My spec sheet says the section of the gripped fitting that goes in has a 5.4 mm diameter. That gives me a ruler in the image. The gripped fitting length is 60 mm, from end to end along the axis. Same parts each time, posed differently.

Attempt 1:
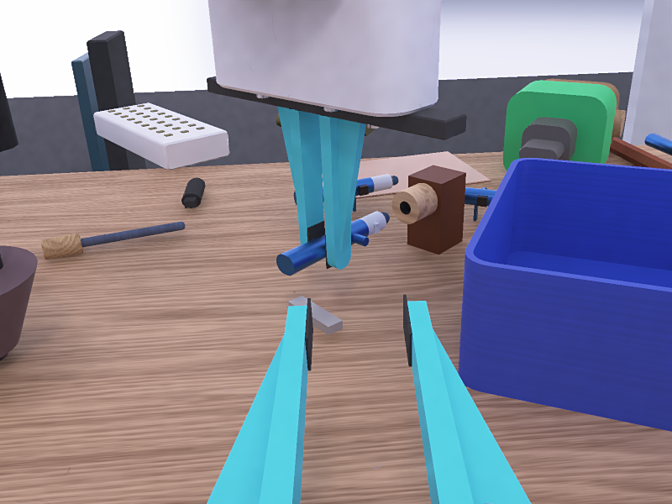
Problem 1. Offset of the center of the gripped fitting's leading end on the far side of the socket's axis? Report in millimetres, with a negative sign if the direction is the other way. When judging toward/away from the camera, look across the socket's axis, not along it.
0.0
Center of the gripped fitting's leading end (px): [386, 217]
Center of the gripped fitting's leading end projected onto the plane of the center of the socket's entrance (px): [405, 208]
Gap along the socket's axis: 13.6 mm

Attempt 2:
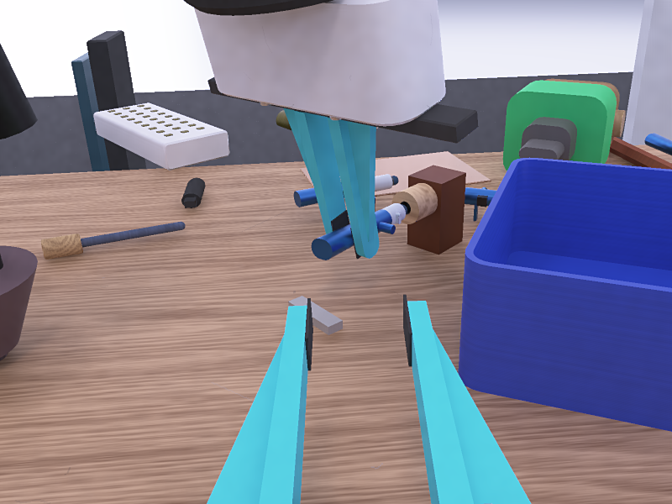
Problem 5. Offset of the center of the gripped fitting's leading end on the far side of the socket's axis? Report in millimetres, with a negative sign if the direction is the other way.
-1.5
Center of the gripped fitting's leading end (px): [403, 209]
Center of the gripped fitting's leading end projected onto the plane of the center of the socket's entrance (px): [407, 207]
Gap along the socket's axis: 3.2 mm

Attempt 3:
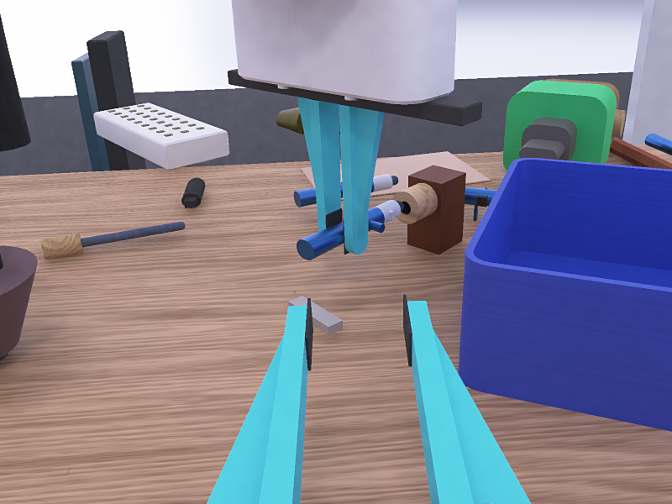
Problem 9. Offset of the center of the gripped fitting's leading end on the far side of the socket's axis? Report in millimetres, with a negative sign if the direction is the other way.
1.1
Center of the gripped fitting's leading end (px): [400, 205]
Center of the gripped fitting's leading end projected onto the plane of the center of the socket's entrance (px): [401, 204]
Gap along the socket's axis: 1.0 mm

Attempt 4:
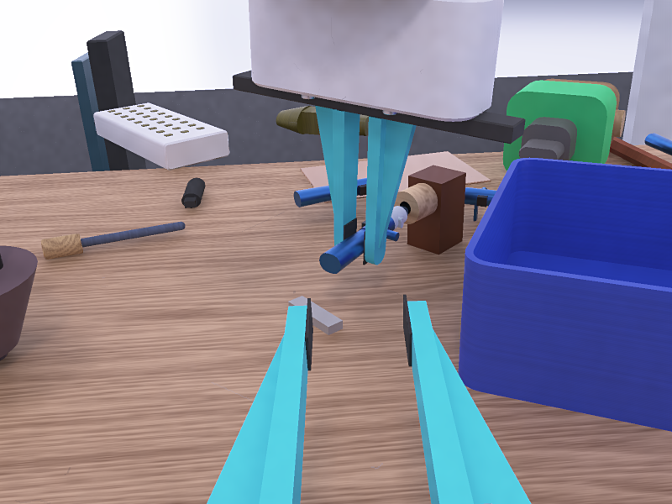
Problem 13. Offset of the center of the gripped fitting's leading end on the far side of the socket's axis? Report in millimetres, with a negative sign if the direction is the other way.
0.8
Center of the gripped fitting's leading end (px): [404, 210]
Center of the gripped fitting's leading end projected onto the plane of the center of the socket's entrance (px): [405, 210]
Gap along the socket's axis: 0.5 mm

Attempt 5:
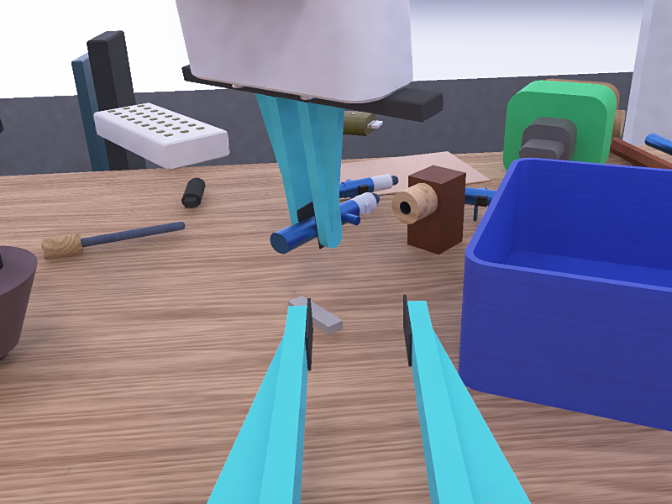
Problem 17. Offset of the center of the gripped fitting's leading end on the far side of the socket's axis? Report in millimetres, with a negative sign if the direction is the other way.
3.8
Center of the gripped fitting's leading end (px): [376, 198]
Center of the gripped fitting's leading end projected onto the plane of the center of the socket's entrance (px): [391, 191]
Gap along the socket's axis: 10.5 mm

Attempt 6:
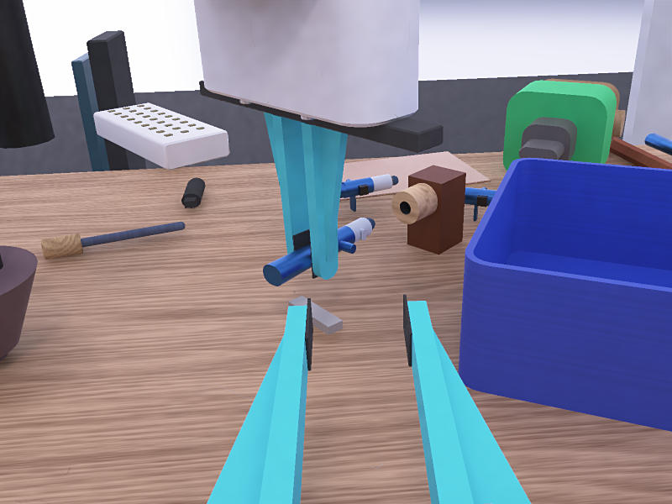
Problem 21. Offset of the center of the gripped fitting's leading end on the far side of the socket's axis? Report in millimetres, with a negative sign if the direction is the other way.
1.2
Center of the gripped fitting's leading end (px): [371, 222]
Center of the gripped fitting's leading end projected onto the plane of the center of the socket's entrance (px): [402, 208]
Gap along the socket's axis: 21.8 mm

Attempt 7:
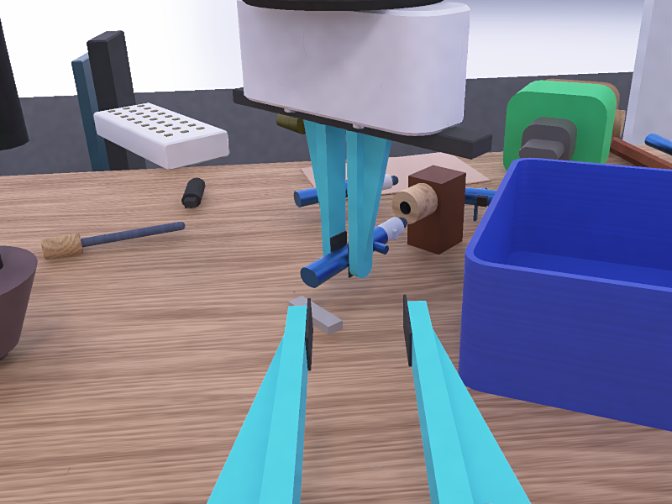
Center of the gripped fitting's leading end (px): [403, 221]
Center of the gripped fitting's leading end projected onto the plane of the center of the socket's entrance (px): [410, 218]
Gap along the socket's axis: 4.7 mm

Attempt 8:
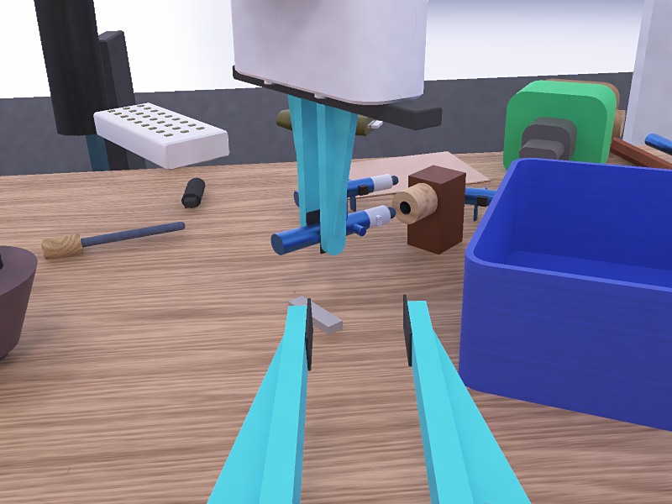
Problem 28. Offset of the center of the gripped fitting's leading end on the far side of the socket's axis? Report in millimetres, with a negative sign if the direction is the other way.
1.2
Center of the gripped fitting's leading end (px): [393, 212]
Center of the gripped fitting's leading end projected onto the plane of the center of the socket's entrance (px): [402, 207]
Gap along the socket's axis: 7.0 mm
